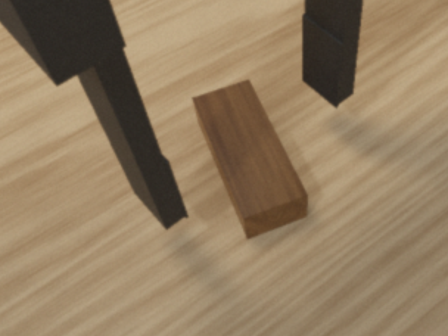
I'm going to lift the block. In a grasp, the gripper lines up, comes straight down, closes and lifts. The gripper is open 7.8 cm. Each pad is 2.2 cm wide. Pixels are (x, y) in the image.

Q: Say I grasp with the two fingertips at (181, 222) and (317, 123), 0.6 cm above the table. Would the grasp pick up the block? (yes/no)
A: yes
